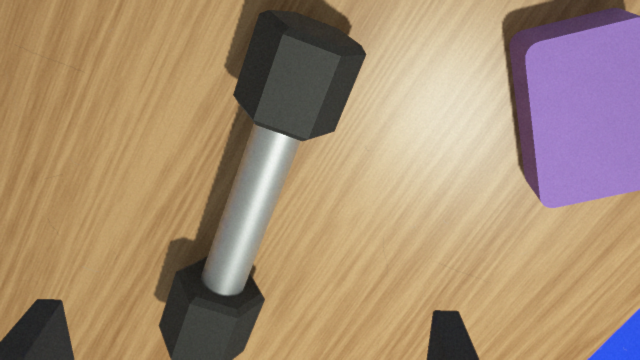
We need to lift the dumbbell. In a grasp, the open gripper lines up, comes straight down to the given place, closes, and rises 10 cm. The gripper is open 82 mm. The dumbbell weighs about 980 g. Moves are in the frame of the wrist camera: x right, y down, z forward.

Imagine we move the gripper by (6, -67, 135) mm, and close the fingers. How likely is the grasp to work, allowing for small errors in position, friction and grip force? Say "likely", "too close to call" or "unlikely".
unlikely

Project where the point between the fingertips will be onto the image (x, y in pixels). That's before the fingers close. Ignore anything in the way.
(298, 111)

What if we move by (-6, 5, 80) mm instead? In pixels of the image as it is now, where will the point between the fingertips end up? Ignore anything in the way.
(258, 290)
